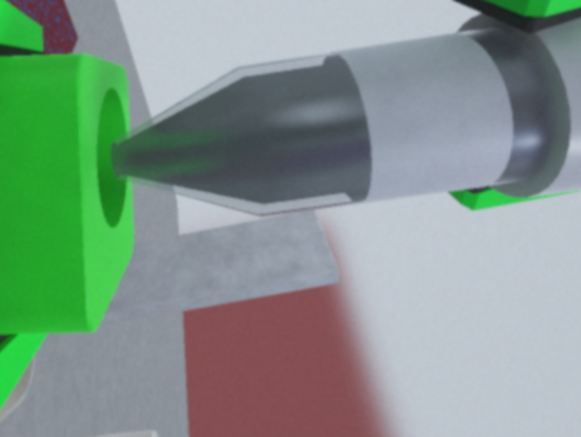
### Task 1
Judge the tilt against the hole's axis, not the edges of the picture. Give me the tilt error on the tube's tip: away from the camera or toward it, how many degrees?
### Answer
Away from the camera, 1.6°
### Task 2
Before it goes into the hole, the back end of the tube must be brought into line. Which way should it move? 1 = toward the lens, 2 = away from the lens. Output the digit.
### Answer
2
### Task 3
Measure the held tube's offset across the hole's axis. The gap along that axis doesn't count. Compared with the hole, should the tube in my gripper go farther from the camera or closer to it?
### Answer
It should go farther from the camera.
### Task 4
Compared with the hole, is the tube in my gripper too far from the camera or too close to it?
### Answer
It's too close to the camera.
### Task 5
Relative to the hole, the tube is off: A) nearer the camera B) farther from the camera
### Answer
A
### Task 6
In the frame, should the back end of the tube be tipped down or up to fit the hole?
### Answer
down
